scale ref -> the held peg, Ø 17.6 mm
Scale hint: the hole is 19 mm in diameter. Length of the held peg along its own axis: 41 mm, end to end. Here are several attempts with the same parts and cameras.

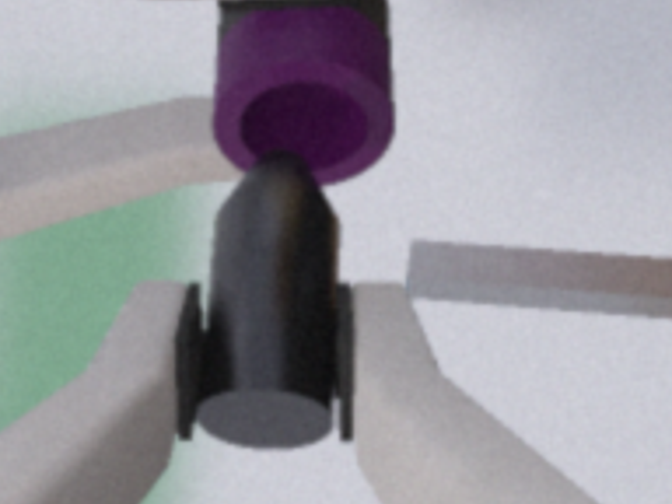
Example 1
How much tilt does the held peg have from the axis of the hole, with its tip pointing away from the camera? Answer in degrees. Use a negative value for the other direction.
-4

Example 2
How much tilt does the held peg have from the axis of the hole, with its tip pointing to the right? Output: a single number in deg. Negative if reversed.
2

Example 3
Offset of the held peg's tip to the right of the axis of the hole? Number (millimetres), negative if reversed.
-3

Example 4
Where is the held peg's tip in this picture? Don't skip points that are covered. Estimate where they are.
(281, 165)

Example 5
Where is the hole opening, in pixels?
(303, 128)

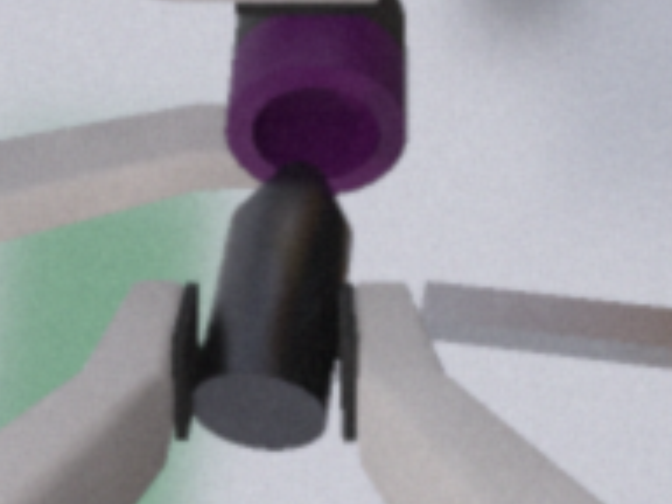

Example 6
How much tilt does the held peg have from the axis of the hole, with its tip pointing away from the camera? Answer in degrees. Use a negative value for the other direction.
0

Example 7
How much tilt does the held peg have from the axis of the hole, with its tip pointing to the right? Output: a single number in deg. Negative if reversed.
5

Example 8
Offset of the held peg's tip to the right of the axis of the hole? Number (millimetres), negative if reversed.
-2

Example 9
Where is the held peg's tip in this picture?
(301, 179)

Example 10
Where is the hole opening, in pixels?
(315, 135)

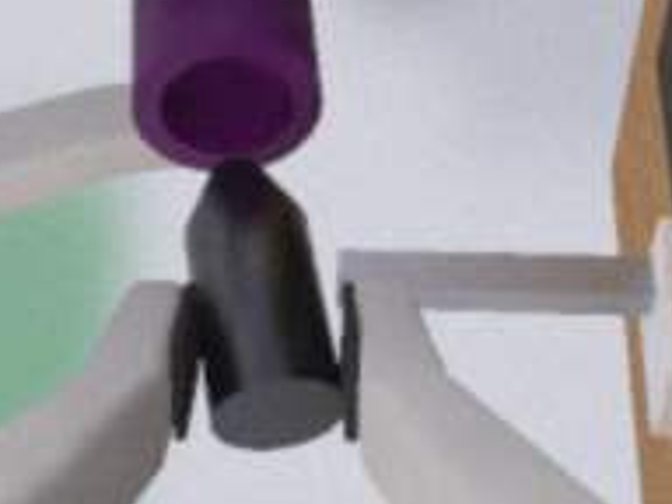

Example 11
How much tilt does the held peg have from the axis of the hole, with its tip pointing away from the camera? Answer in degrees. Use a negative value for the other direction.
-1

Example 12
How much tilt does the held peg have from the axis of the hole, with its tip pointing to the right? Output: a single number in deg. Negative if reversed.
-5

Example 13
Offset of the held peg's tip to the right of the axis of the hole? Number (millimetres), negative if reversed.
1

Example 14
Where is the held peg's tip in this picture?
(235, 174)

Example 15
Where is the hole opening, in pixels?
(227, 108)

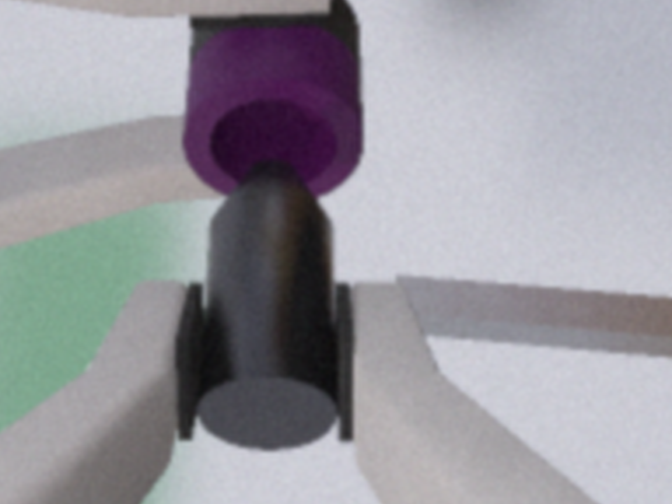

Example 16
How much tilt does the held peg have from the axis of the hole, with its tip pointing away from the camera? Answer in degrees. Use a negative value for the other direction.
0

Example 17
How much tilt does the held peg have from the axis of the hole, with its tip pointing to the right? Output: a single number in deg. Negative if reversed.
0

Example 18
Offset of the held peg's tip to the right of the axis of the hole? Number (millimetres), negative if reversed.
0

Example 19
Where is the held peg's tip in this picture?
(272, 176)

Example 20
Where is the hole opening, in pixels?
(273, 146)

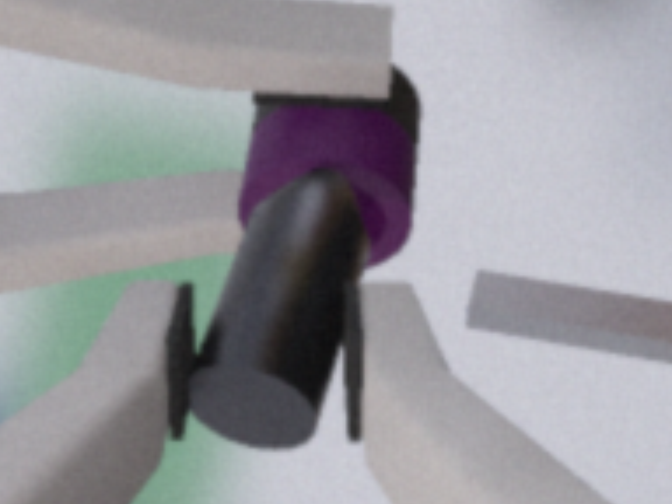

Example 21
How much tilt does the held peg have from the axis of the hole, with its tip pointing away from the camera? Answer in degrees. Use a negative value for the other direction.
3

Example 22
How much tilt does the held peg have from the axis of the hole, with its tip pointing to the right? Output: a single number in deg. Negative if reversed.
8

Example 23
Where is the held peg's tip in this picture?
(326, 186)

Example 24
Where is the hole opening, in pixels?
(324, 219)

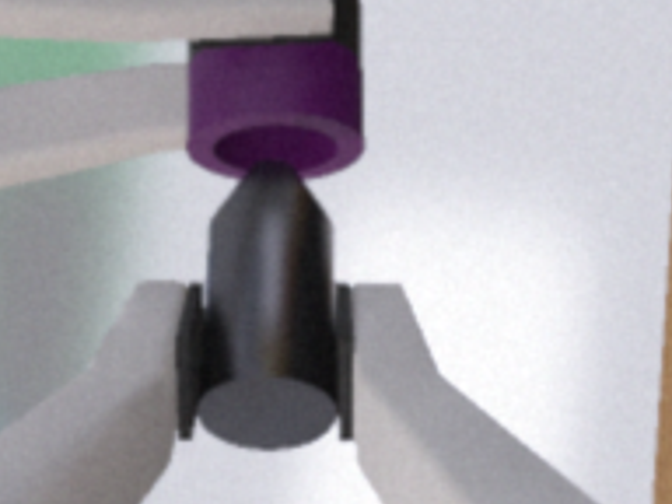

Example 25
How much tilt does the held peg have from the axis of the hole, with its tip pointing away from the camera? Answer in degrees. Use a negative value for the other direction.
21

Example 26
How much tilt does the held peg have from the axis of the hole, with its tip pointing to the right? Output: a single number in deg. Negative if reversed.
1

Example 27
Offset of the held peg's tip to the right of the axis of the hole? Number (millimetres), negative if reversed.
0

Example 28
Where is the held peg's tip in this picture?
(272, 176)

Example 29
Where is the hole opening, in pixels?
(275, 150)

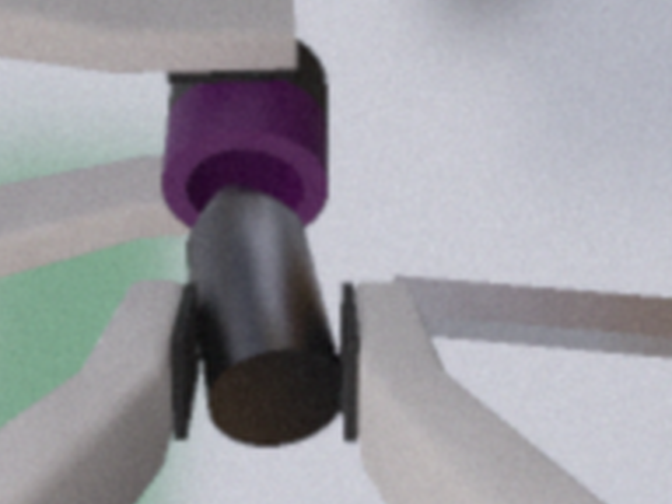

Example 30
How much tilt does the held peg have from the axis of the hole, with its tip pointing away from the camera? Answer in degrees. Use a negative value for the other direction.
12

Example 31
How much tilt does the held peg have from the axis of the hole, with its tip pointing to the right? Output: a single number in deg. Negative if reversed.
-9

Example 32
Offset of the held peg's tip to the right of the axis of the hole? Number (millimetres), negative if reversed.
-1

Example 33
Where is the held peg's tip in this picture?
(237, 204)

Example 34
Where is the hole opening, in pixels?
(245, 190)

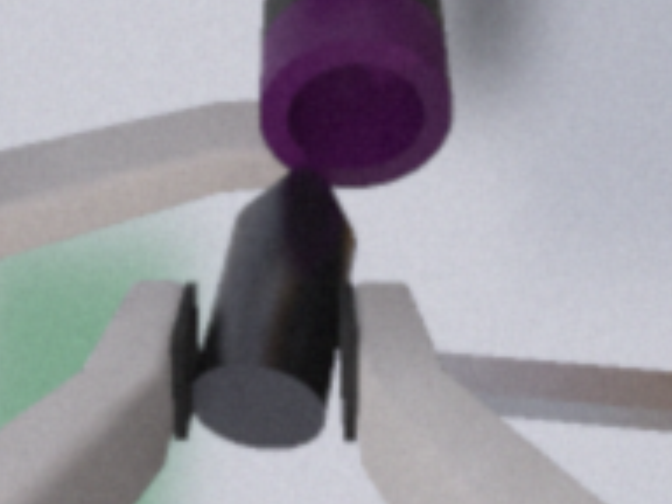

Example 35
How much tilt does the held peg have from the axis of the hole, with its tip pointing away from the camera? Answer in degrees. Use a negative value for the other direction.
1

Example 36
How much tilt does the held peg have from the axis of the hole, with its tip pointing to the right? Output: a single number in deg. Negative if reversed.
9

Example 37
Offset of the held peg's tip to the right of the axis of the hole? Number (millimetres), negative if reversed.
-7

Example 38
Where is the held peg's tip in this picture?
(306, 187)

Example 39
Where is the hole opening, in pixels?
(355, 118)
